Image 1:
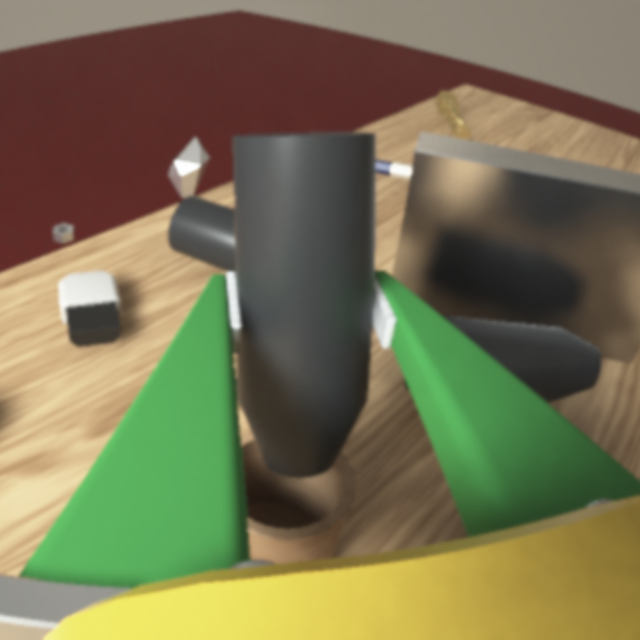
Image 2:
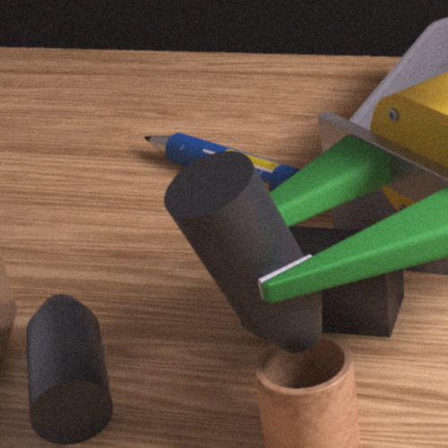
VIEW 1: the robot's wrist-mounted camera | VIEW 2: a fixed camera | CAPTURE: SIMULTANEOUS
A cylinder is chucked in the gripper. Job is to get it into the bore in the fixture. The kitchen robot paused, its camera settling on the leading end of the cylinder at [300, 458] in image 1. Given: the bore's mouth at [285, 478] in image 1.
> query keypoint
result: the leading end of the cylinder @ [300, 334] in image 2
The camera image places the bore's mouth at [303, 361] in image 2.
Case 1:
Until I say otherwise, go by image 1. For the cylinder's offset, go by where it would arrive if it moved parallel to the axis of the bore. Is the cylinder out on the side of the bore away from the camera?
No
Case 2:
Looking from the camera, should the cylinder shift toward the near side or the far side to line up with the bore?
Far side
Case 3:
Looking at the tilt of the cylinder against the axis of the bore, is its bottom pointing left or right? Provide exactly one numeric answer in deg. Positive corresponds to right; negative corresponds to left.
7
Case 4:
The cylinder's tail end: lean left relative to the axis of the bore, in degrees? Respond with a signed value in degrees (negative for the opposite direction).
7
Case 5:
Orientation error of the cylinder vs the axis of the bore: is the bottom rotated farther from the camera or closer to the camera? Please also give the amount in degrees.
Closer, 20°
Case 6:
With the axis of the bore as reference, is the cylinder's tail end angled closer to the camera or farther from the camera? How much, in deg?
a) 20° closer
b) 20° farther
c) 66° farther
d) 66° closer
b
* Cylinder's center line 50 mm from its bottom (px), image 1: [305, 242]
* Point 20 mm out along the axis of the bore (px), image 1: [294, 426]
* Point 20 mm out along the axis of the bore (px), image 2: [297, 313]
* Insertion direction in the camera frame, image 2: [0.03, 0.88, 0.48]
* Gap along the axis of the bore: 0.010 m
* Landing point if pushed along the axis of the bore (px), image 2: [303, 357]
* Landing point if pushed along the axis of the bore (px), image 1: [295, 482]
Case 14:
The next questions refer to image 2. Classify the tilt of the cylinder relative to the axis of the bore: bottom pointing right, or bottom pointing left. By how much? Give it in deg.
Right, 17°
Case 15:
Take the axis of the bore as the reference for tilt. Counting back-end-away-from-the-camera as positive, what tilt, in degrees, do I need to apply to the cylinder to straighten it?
12 degrees
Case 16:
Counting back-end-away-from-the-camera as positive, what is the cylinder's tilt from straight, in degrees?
-12 degrees
